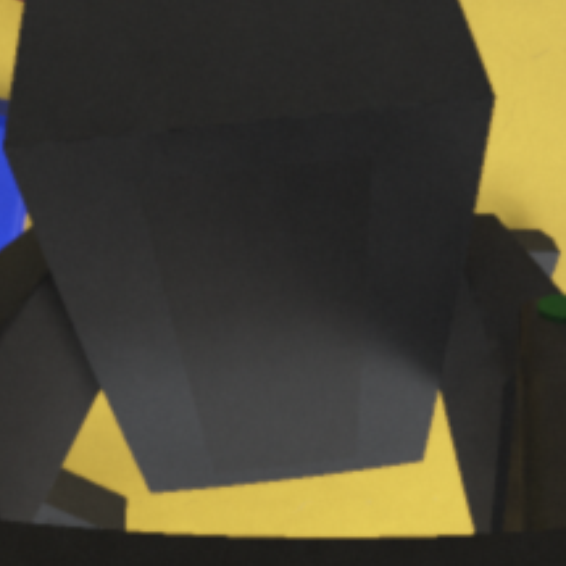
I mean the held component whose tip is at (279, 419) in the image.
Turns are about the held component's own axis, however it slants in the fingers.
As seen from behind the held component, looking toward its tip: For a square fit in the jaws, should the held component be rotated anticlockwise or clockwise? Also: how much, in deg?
8 deg clockwise
